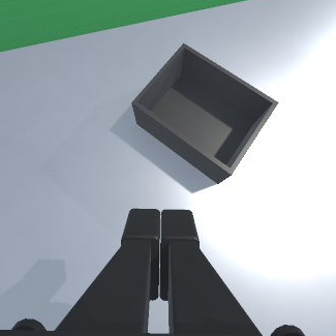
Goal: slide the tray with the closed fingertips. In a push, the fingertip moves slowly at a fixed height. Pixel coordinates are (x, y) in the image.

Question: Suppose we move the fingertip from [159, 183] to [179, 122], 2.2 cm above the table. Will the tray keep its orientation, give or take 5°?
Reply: No.
